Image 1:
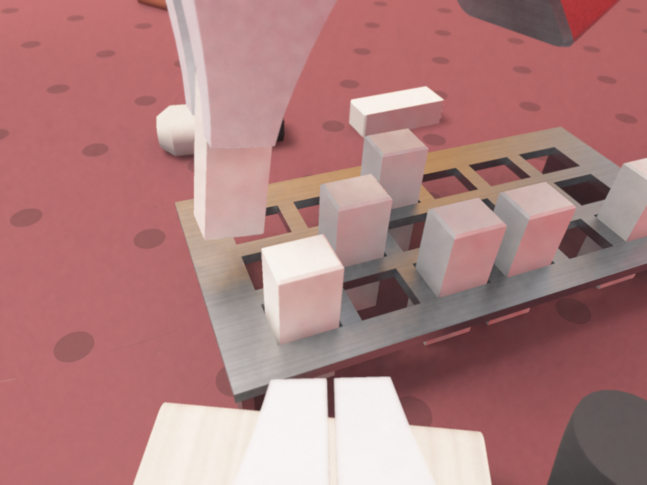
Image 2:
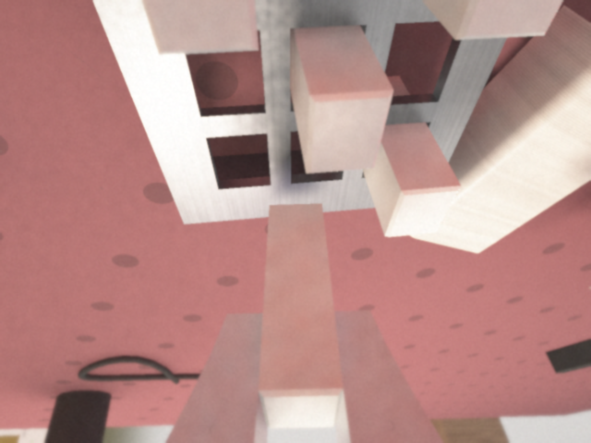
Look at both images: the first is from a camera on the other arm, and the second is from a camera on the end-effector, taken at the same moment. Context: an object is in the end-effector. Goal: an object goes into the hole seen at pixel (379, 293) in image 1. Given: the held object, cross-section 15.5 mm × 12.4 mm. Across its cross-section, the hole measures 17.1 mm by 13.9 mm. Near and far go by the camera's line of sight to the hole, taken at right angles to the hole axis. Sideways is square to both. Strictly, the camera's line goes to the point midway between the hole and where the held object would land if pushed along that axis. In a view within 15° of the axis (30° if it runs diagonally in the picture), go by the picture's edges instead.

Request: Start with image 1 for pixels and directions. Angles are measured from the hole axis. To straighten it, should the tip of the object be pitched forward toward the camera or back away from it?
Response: The tip should be pitched back away from the camera.
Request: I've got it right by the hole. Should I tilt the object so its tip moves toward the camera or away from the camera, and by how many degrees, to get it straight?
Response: Tip away from the camera, 8°
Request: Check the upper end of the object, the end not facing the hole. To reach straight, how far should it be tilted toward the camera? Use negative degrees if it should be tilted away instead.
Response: 8°
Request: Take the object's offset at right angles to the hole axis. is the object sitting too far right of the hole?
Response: no
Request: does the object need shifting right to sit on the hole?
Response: yes
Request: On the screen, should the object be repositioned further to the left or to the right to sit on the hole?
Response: It should be repositioned further to the right.
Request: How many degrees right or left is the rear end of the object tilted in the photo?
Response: 6° right.
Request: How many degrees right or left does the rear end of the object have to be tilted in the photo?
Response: 6° left.
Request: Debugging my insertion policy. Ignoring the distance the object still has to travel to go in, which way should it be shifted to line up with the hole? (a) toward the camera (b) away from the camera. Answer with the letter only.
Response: a
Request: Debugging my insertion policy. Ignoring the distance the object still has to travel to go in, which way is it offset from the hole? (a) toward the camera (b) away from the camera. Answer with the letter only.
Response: b
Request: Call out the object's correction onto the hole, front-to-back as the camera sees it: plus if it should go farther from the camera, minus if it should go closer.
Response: -12.3 mm
